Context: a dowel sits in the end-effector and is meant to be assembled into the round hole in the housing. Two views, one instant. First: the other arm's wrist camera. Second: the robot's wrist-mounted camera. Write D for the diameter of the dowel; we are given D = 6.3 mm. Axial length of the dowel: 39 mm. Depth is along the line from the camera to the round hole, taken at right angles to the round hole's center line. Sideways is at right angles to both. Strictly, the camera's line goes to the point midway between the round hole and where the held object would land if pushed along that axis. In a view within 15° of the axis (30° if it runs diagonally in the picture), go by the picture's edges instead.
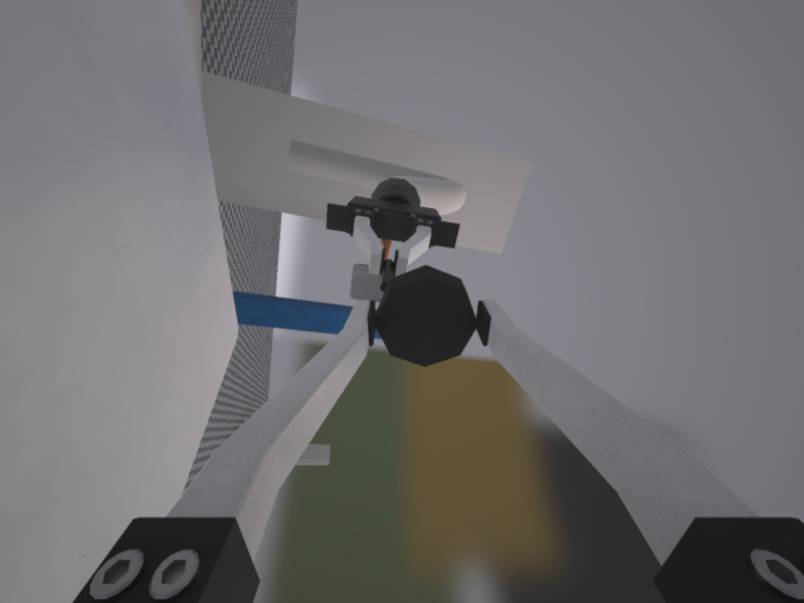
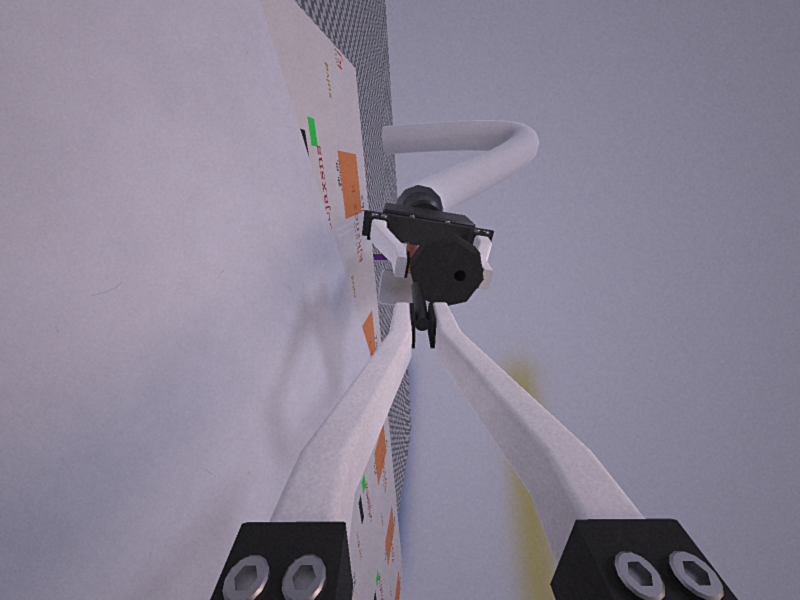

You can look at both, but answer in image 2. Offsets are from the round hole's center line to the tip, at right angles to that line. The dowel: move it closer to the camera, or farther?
Farther
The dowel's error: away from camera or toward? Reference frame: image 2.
Toward the camera.
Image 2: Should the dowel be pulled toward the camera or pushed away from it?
pushed
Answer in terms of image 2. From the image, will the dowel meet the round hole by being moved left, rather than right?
No
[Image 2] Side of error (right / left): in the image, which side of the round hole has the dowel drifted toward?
Left
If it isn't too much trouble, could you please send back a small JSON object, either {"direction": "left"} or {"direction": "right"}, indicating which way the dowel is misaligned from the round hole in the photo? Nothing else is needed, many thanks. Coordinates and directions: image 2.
{"direction": "left"}
